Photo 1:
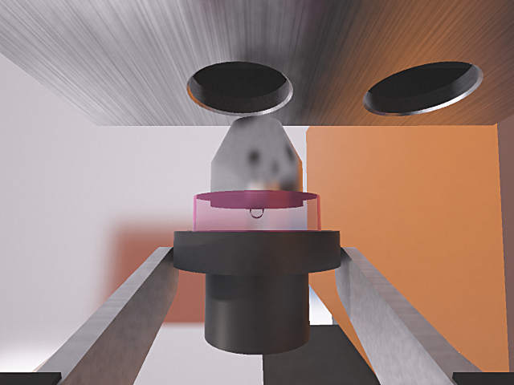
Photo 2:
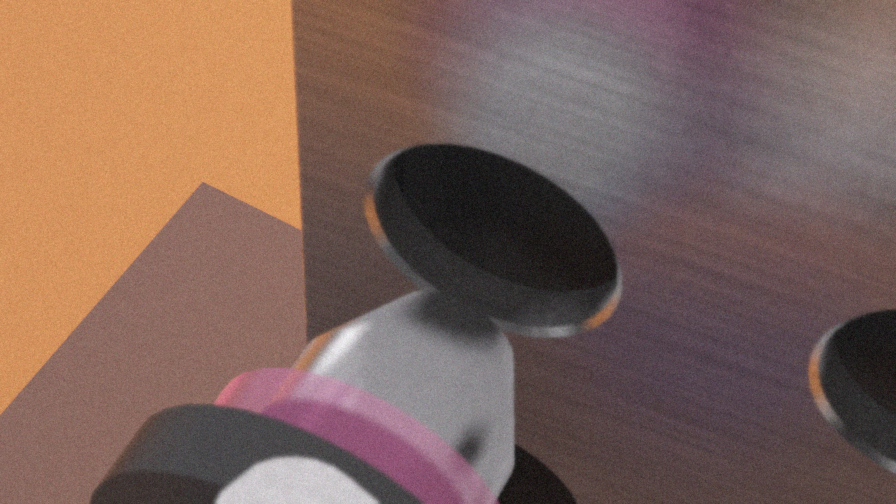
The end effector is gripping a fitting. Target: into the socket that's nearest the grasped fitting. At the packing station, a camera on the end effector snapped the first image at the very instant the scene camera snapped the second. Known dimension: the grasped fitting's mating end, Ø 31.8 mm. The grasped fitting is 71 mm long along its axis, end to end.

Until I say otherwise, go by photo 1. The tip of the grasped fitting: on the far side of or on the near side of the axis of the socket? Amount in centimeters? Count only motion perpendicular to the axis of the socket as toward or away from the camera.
Near side, 0.03 cm

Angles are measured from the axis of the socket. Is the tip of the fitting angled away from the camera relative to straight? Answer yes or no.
no
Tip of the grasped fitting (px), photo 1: [256, 124]
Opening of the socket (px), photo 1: [240, 93]
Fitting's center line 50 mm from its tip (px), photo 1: [257, 268]
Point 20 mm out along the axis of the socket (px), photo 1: [239, 146]
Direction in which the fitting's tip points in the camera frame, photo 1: [0.00, -0.99, 0.12]
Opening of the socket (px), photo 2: [490, 244]
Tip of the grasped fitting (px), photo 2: [455, 335]
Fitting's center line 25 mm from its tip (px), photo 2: [367, 475]
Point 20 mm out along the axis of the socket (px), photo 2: [432, 353]
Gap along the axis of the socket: 1.21 cm
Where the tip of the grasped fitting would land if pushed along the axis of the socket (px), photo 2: [490, 270]
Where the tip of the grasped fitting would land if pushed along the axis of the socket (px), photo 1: [256, 93]

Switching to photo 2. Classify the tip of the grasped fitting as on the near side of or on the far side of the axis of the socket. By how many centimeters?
Far side, 0.57 cm

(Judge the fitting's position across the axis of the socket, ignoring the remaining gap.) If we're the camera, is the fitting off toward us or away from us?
away from us
